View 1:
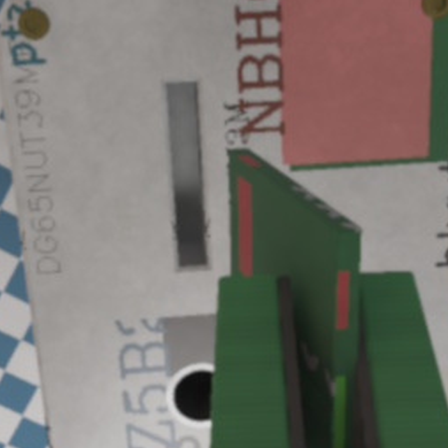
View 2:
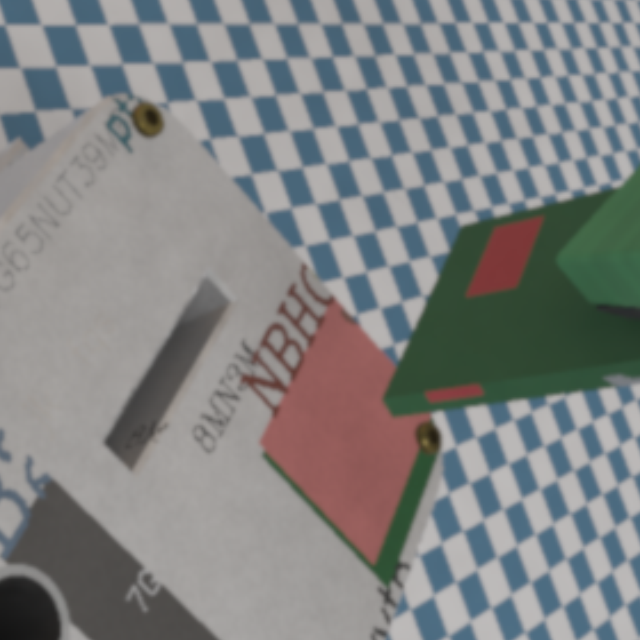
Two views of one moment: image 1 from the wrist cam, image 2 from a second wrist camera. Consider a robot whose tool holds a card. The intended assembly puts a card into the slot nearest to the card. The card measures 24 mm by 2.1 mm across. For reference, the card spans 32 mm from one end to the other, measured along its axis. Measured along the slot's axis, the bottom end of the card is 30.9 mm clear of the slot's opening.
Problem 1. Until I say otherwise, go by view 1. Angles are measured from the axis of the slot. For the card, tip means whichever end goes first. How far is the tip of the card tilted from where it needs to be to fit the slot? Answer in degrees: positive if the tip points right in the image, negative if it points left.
-10.2°
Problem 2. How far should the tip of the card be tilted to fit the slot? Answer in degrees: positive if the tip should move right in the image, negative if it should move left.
+10.2°
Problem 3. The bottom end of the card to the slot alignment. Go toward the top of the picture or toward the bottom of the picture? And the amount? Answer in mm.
1.5 mm up
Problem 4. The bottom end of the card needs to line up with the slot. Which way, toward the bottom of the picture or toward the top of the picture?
Up
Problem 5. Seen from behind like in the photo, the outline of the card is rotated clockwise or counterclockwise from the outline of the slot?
clockwise
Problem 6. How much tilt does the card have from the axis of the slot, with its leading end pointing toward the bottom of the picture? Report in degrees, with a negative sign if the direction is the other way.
0.2
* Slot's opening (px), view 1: (187, 178)
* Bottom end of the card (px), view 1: (238, 256)
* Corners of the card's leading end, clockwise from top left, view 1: (227, 148), (246, 147), (249, 355), (231, 357)
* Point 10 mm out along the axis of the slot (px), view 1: (190, 196)
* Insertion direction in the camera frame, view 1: [-0.09, -0.36, 0.93]
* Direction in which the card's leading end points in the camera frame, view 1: [-0.26, -0.35, 0.90]
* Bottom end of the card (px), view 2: (427, 315)
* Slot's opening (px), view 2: (175, 365)
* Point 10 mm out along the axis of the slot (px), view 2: (239, 338)
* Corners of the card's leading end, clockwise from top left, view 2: (459, 225), (469, 243), (391, 418), (379, 399)
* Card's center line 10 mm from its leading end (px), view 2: (535, 293)
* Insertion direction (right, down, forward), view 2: [-0.63, 0.30, 0.71]
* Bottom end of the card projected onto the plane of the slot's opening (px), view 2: (195, 404)
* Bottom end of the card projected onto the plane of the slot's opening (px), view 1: (219, 188)
